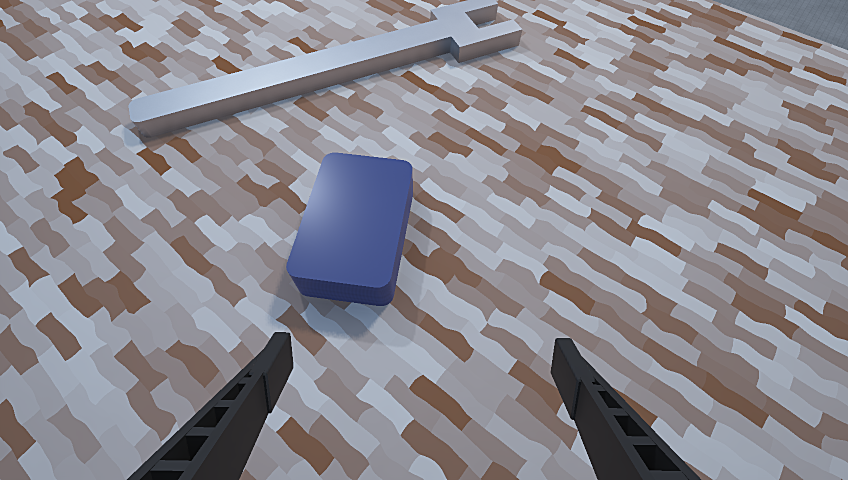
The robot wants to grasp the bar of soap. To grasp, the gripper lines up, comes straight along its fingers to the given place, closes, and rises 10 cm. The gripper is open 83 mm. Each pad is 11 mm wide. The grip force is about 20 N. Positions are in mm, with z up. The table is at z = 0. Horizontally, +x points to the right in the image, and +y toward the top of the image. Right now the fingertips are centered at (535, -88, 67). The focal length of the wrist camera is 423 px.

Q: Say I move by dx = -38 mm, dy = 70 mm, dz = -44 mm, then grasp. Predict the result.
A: It's held firmly, and lifts cleanly.

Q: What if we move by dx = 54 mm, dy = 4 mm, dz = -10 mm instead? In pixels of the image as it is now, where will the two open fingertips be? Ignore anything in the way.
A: (458, 347) and (698, 352)

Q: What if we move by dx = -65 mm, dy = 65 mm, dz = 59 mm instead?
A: (39, 57) and (338, 63)

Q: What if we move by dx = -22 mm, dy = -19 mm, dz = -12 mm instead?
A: (222, 419) and (481, 425)
